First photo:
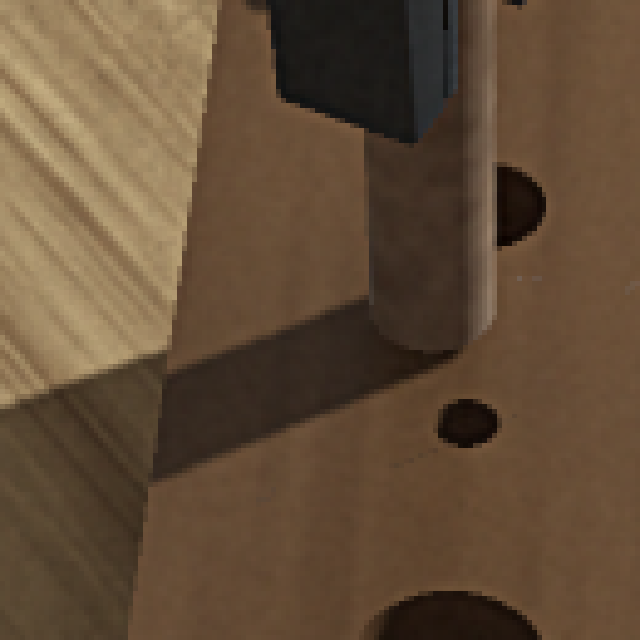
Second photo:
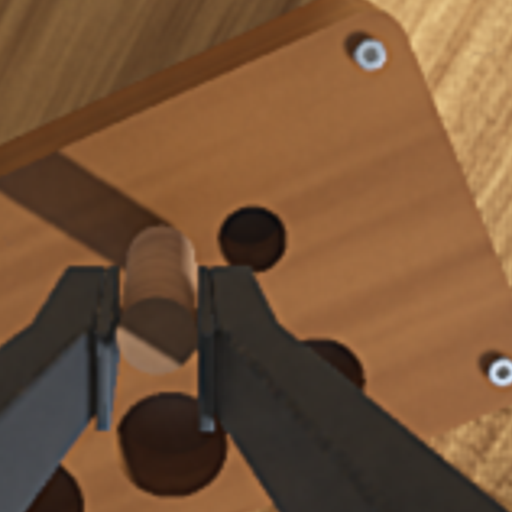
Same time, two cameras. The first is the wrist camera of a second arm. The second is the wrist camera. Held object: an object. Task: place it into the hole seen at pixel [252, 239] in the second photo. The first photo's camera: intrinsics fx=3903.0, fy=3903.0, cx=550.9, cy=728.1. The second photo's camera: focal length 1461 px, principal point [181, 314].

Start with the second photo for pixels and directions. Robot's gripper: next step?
Shift the object 13 mm right and 2 mm toward the top of the picture. Then push it straight in.
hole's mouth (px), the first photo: [483, 205]
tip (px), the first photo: [432, 307]
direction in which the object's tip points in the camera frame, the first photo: [-0.01, 0.64, 0.77]
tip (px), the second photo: [161, 258]
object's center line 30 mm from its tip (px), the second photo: [158, 320]
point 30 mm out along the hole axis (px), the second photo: [261, 298]
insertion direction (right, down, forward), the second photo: [0.01, -0.28, 0.96]
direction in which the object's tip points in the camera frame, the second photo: [0.00, -0.28, 0.96]
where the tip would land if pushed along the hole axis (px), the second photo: [161, 256]
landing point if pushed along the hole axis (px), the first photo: [433, 319]
